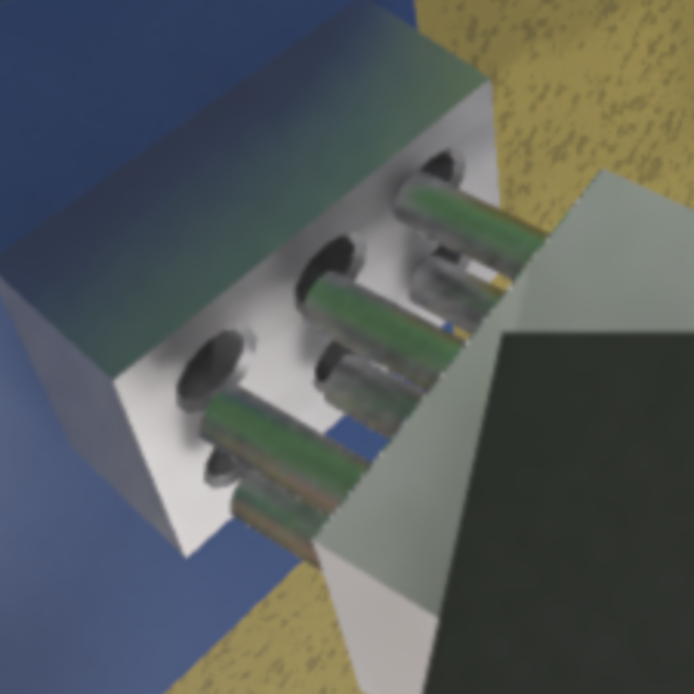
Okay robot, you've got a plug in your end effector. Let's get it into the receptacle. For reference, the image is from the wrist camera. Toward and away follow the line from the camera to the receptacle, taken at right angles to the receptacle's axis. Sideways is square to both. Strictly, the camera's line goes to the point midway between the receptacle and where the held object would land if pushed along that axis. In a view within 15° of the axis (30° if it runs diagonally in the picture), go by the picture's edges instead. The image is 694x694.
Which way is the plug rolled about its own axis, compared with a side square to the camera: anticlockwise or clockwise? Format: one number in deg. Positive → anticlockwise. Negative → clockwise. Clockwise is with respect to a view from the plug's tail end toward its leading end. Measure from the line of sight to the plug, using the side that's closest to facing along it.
-24

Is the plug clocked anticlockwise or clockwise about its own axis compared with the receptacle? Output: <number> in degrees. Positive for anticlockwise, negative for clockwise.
1

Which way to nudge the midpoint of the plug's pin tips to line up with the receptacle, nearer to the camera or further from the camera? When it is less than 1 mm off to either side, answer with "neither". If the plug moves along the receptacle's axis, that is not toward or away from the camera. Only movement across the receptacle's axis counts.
Further

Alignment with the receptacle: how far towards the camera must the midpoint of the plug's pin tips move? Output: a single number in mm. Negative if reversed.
-2.9

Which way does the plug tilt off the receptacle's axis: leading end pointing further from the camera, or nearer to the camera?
Nearer

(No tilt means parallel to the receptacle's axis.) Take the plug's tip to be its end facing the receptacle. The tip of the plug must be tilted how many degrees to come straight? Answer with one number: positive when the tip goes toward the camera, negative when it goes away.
-3°

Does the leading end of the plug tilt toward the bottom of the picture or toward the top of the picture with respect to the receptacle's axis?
Down

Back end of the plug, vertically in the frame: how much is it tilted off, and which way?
9°, up

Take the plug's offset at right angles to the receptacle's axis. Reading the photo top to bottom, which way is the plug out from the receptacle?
Toward the bottom

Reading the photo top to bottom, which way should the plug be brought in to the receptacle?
Toward the top
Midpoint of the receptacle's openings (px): [339, 315]
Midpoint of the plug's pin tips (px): [331, 339]
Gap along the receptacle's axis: 2.5 mm
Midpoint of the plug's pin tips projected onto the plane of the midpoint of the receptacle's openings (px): [311, 323]
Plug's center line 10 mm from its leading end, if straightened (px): [416, 408]
